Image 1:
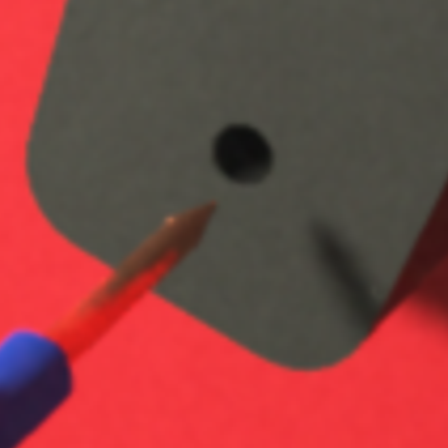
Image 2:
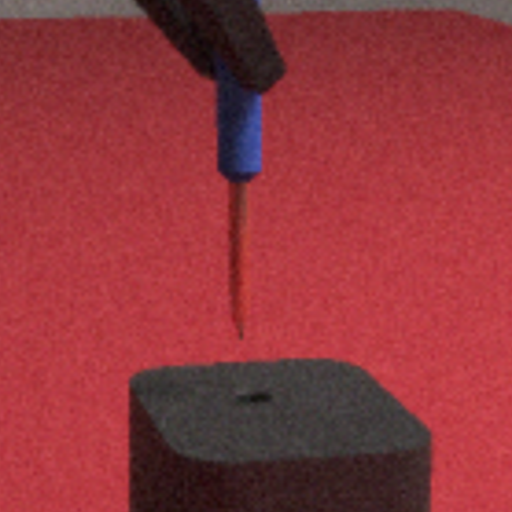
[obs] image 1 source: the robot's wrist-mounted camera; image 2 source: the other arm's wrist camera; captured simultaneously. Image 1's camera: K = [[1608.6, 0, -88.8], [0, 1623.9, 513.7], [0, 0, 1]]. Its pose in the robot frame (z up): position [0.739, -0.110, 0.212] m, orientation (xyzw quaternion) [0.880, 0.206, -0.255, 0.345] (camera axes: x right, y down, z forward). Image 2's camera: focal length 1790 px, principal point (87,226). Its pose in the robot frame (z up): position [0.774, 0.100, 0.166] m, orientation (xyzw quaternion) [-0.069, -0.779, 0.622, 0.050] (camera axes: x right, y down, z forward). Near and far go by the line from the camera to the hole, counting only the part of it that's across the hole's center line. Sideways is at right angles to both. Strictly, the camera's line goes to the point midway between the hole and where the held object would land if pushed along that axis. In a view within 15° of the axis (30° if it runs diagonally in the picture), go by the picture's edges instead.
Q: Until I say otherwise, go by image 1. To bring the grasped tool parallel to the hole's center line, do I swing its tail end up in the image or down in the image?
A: Up
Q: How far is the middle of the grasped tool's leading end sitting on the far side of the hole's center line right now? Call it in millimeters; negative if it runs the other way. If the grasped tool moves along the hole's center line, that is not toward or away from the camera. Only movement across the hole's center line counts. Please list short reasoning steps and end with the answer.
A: Image 1: tip at (214,203), hole at (242,157)
Image 2: tip at (240,339), hole at (252,396)
Let g be the gap along the axis, d the offset away from image 1's camera, and s the offset downward in image 1
s ≈ 2.0 mm
In image 1 it looks 4.9 mm out along the axis: 0.56 g + 0.83 d - 0.01 s = 4.9
In image 2 it looks 10.2 mm out along the axis: 0.95 g + 0.31 d + 0.06 s = 10.2
Solving: g = 11.1 mm, d = -1.6 mm
So: -1.6
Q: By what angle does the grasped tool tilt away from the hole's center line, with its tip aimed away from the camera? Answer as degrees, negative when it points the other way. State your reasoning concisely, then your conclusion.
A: Tip at (214,203)
30 mm back along its center line: (42,364)
If it were straight, that would be at (57,331)
The difference has a component of 35.3 px away from the camera
At about 8.07 px/mm, that's 35.3 / 8.07 = 4.4 mm
Its tail end leans asin(4.4 / 30) = 8° that way, so its tip points towards the camera
So: -8
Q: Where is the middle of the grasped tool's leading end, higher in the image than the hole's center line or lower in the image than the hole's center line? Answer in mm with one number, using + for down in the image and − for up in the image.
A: 2.0
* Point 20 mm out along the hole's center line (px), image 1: (149,230)
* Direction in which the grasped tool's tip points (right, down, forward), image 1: [0.63, -0.59, 0.51]
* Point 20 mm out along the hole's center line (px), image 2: (253,290)
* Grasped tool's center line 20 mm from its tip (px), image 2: (239,229)
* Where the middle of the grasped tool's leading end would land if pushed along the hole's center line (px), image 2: (239,398)
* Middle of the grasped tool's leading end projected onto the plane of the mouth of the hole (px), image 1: (264,163)
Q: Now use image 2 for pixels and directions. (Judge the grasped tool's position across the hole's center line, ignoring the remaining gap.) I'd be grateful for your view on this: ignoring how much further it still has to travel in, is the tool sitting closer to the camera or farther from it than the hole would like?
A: closer
